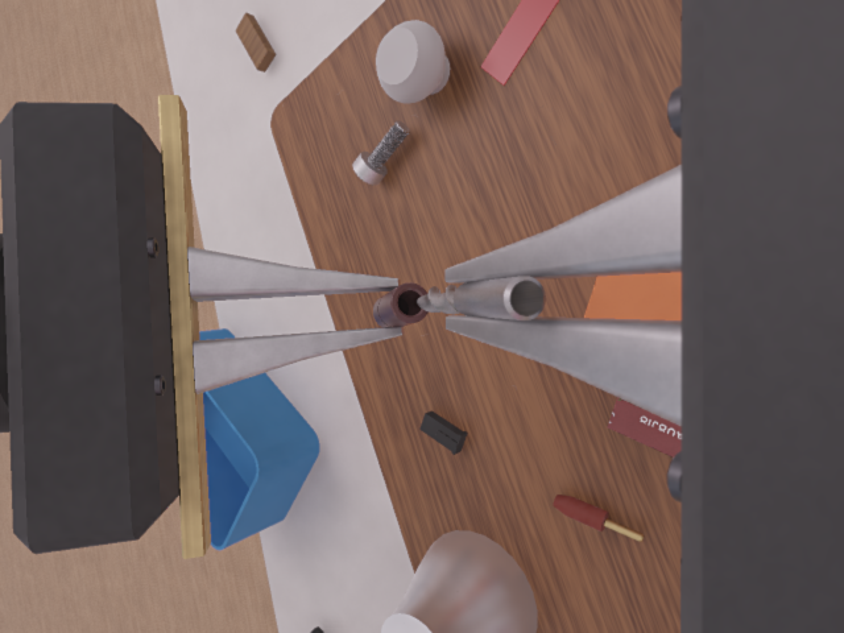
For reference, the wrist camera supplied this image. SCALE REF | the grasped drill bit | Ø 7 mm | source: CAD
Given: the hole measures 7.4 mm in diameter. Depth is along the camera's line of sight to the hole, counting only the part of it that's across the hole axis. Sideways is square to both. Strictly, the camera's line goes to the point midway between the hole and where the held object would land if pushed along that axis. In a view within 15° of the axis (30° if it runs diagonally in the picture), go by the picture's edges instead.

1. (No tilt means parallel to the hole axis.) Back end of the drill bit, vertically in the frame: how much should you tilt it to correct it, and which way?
5°, up
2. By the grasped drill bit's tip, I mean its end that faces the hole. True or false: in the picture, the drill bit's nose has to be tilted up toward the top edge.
False
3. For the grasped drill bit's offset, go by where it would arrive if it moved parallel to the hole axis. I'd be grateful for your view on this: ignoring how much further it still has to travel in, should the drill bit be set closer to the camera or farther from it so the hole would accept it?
closer
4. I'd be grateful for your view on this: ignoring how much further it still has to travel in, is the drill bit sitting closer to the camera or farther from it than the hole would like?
farther
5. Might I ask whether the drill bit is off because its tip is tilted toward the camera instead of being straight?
No
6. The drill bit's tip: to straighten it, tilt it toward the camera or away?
Toward, by 6°.
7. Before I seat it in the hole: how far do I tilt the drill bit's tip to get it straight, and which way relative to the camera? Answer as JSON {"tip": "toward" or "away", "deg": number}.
{"tip": "toward", "deg": 6}
